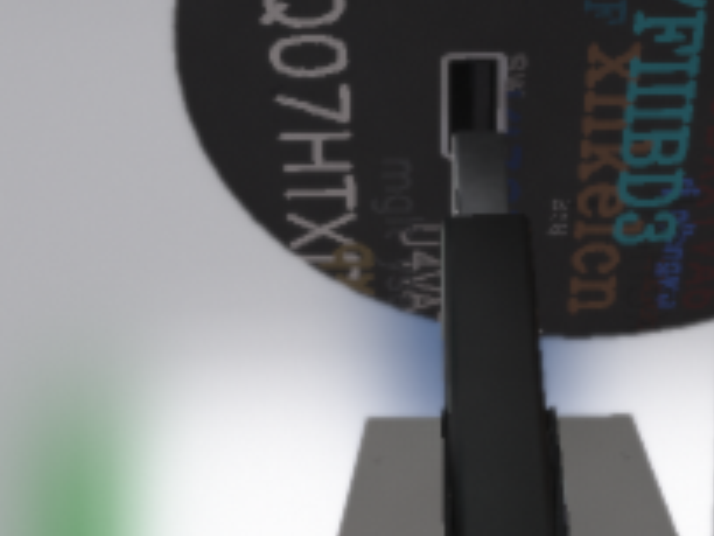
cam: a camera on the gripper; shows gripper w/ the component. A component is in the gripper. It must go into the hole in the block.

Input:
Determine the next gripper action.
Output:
It's lined up and straight, so guide it straight in.
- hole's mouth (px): [473, 106]
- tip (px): [478, 177]
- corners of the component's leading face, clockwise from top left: [453, 130], [503, 129], [500, 221], [453, 222]
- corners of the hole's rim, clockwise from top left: [448, 58], [499, 57], [496, 152], [448, 153]
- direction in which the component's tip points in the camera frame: [-0.02, -0.77, 0.64]
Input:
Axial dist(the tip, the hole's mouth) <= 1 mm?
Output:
no
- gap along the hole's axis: 10 mm
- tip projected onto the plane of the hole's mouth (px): [473, 106]
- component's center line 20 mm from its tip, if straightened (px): [488, 343]
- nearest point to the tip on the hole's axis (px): [477, 177]
